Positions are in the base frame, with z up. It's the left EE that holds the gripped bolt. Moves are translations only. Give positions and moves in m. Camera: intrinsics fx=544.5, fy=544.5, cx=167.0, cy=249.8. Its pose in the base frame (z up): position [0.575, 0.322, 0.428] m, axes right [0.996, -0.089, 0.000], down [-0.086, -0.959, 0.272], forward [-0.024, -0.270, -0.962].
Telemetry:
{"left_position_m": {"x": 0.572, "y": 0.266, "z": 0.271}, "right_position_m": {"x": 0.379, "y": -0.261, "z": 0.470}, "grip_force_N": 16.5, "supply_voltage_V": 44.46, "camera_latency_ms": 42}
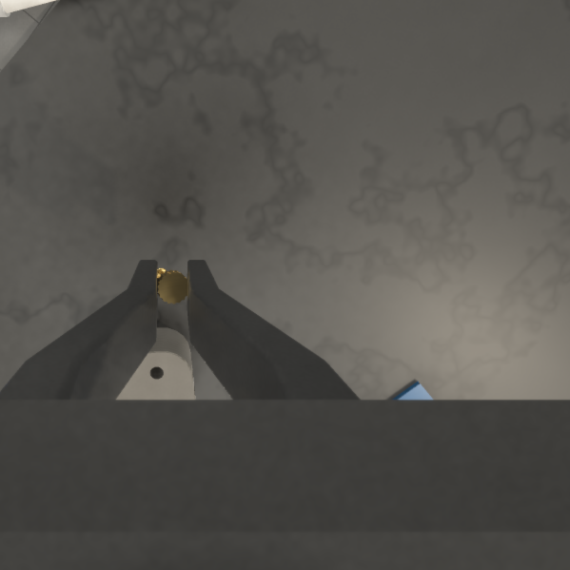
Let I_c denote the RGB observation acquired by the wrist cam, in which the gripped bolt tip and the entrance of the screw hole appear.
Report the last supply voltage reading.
44.46 V

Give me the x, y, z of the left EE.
{"x": 0.572, "y": 0.266, "z": 0.271}

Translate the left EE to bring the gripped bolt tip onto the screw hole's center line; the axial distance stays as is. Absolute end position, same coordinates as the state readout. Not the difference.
{"x": 0.567, "y": 0.228, "z": 0.271}
